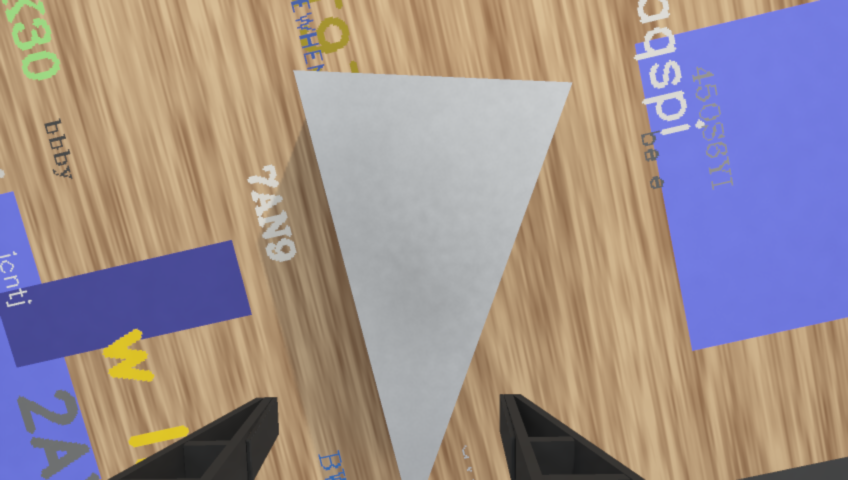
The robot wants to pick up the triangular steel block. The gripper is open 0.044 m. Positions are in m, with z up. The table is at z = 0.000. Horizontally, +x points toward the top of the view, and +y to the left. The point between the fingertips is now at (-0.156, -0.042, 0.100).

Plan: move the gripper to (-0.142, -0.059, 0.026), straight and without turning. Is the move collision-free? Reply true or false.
false
